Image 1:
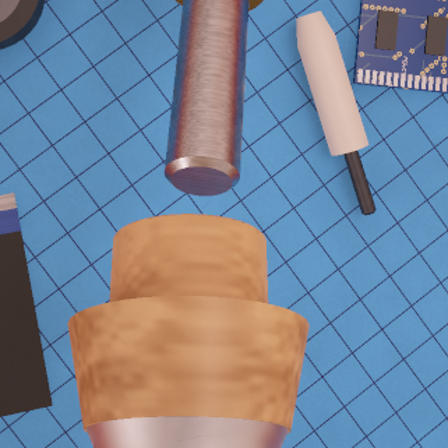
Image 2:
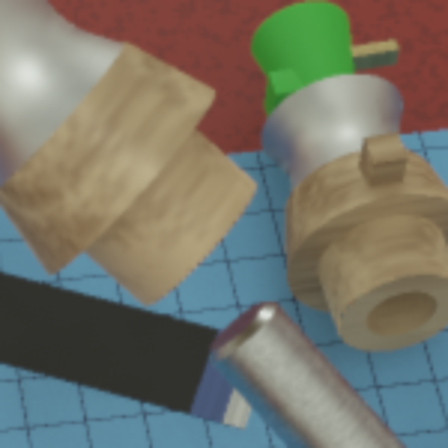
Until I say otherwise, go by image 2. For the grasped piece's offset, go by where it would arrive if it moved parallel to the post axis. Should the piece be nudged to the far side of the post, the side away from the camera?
Yes

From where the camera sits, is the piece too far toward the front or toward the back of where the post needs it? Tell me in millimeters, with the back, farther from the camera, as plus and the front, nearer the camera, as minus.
-3 mm

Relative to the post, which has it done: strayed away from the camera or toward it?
toward

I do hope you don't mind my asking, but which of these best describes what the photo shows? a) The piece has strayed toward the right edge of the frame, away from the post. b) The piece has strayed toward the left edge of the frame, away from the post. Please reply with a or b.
a

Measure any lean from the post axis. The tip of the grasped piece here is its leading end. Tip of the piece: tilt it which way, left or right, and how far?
6° to the left
